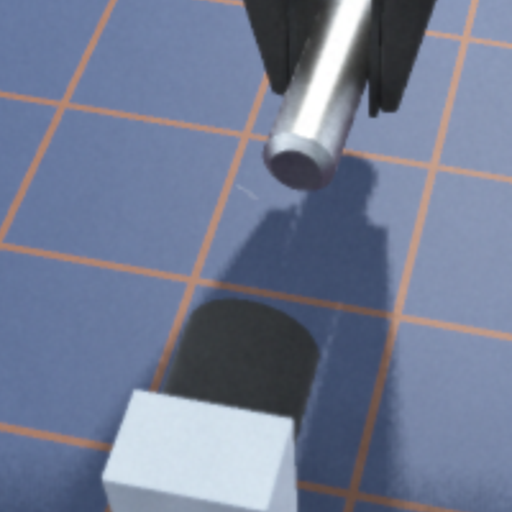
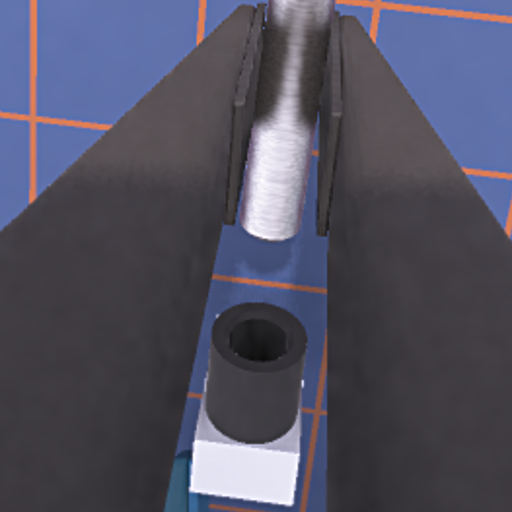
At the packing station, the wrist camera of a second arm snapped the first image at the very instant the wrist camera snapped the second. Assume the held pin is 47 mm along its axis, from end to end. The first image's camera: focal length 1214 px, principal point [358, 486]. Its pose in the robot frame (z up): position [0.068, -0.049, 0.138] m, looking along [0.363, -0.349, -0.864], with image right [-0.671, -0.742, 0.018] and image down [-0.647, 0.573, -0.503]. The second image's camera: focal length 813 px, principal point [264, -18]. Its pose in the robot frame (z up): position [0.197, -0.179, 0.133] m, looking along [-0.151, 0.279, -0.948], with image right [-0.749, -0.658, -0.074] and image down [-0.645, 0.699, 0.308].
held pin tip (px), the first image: [295, 170]
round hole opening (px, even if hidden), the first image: [252, 343]
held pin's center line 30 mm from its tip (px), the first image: [352, 20]
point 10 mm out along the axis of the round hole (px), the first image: [273, 279]
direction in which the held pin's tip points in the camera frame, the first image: [-0.23, 0.82, -0.52]
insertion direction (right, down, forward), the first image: [-0.21, 0.84, -0.50]
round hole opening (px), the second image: [259, 335]
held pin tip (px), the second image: [268, 229]
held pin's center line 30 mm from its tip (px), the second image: [295, 46]
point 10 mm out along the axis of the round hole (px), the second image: [265, 285]
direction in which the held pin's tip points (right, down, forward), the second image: [-0.12, 0.95, 0.28]
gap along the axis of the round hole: 23.9 mm
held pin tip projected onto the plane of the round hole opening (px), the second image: [254, 354]
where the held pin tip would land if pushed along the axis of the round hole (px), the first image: [247, 319]
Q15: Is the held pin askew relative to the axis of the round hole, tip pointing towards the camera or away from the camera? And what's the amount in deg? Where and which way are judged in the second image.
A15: towards, 2°
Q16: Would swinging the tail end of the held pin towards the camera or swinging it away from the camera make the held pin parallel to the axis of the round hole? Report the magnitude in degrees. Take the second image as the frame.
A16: towards, 2°
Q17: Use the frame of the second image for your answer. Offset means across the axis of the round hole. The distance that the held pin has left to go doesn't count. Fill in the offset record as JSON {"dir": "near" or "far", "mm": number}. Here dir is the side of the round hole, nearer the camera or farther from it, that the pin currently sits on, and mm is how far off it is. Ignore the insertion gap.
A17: {"dir": "near", "mm": 4.4}
